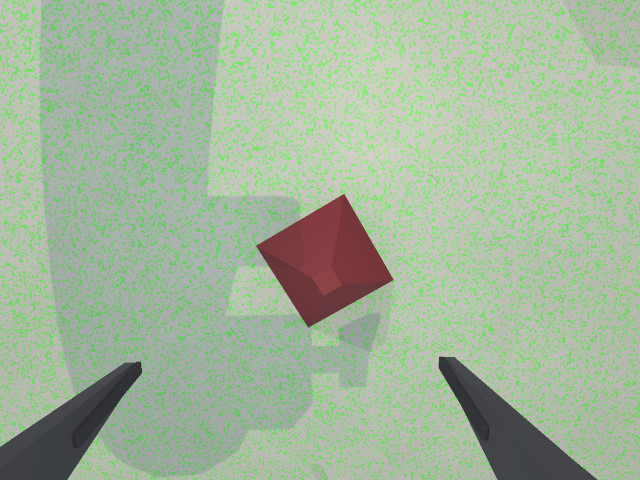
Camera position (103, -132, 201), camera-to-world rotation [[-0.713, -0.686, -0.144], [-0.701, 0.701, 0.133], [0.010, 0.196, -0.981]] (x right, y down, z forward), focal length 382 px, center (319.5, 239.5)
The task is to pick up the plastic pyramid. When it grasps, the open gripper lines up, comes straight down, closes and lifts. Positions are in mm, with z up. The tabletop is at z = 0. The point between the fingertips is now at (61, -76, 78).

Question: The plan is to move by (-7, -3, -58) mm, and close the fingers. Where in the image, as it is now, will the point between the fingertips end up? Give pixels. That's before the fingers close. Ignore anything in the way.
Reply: (312, 309)

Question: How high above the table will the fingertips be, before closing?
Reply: 20 mm

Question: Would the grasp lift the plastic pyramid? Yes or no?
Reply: No
